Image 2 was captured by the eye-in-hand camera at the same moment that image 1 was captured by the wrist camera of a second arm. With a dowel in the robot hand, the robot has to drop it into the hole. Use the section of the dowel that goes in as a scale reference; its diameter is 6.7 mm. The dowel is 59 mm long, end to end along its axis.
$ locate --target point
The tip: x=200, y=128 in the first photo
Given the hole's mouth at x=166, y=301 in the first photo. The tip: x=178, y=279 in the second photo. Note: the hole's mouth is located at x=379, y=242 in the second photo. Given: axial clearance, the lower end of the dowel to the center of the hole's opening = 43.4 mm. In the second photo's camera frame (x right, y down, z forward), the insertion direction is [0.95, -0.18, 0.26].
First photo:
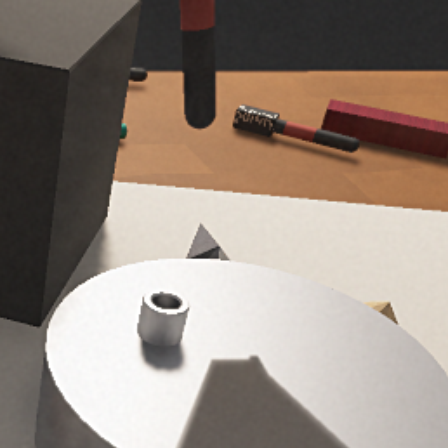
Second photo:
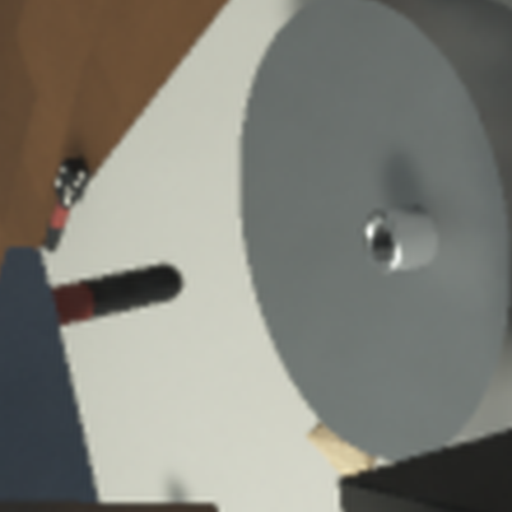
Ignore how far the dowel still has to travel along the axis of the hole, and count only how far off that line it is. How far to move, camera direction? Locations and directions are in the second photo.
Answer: 0.8 mm away from the camera.

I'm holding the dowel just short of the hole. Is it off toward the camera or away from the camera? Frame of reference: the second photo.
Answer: It's off toward the camera.

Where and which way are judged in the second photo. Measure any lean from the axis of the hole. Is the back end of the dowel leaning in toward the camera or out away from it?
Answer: toward

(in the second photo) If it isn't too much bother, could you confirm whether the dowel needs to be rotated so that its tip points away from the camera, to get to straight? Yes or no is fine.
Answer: No
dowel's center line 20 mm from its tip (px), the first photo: x=197, y=30
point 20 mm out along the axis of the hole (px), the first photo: x=182, y=227
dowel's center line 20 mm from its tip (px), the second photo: x=85, y=300
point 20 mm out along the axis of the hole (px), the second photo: x=291, y=257
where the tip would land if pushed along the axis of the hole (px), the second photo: x=382, y=244
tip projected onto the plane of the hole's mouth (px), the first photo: x=163, y=299
